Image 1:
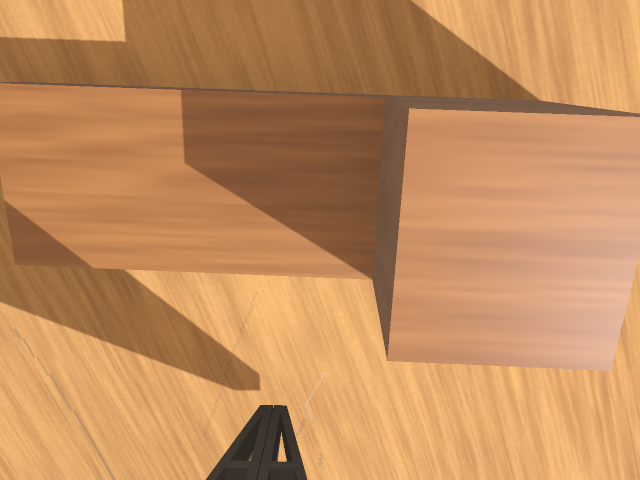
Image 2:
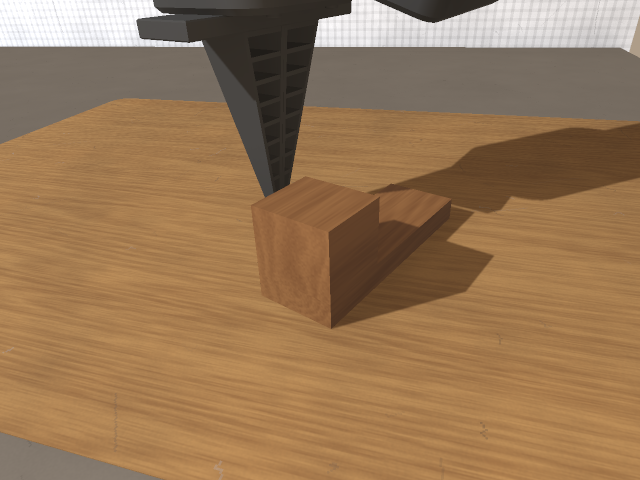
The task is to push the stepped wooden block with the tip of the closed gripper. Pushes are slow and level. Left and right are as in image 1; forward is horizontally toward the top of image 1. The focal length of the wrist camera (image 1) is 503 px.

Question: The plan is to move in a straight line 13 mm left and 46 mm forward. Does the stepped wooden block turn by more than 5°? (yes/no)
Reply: yes

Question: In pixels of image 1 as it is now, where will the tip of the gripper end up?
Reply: (194, 200)

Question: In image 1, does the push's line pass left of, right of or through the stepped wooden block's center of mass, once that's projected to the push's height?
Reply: Left of it
